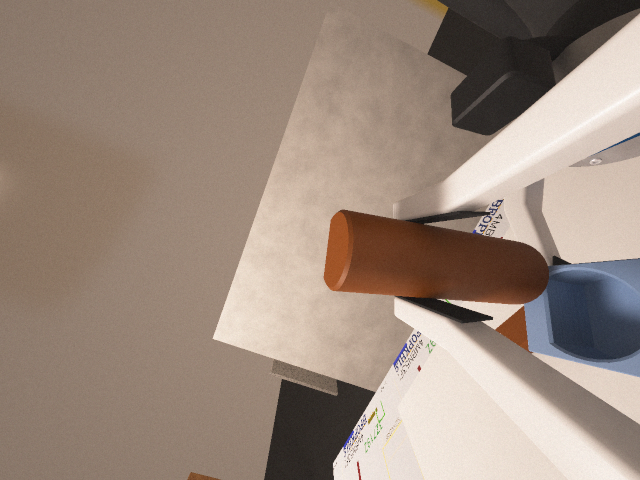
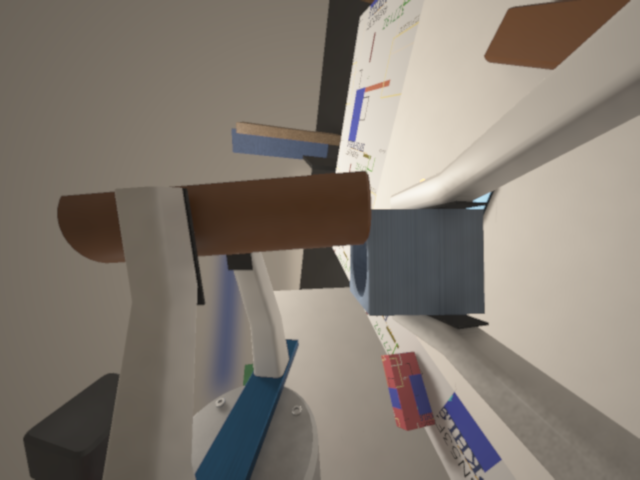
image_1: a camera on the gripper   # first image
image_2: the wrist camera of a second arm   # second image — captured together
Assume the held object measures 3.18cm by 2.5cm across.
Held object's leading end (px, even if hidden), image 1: [510, 272]
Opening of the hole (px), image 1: [577, 311]
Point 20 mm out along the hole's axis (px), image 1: [537, 305]
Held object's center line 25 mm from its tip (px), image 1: [472, 267]
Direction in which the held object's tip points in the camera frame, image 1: [0.96, 0.13, 0.26]
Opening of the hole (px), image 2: [357, 258]
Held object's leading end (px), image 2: [362, 200]
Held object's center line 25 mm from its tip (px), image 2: [294, 206]
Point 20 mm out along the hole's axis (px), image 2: [311, 259]
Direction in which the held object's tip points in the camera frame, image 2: [1.00, -0.08, -0.03]
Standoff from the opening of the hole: 1.5 mm
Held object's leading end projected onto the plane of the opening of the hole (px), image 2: [366, 200]
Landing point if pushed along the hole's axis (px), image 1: [512, 272]
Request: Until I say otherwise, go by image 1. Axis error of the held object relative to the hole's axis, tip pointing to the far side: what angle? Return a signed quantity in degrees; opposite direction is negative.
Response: 5
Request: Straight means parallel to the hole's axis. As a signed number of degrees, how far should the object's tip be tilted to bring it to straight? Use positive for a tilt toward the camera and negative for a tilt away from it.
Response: +5°
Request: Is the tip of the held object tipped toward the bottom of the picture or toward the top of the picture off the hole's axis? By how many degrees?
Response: Up, 3°
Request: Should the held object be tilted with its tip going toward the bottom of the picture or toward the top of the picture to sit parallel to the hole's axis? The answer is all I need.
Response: Down
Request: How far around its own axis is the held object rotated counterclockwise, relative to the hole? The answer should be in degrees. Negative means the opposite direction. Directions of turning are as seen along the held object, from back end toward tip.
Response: -11
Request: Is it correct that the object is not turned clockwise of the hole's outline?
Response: No
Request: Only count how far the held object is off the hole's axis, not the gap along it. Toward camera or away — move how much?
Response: 25.3 mm toward the camera.
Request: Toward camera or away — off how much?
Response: 25.3 mm away from the camera.
